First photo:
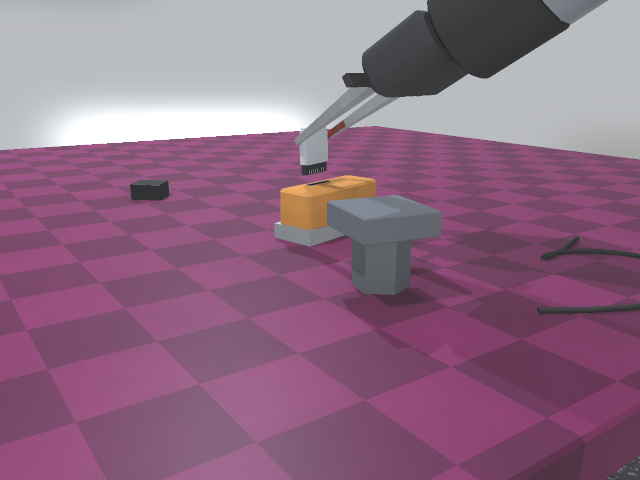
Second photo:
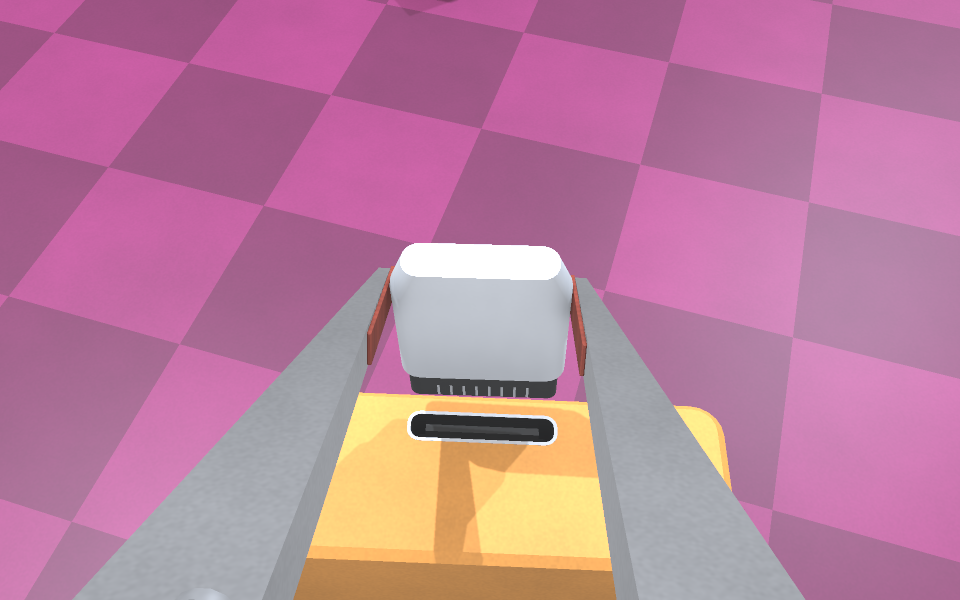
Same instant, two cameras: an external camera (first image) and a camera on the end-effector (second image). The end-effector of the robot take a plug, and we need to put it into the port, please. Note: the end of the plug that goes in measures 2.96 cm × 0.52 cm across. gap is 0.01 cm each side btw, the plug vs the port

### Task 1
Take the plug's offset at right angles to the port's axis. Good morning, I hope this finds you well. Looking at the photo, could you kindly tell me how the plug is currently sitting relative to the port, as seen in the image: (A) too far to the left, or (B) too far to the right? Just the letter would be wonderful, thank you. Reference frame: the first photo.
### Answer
A
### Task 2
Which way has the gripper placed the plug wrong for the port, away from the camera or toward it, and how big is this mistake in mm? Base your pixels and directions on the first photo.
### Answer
Away from the camera, 3.3 mm.
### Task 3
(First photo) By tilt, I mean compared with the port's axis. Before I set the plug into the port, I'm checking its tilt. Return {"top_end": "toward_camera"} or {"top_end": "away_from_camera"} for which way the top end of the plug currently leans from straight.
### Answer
{"top_end": "toward_camera"}
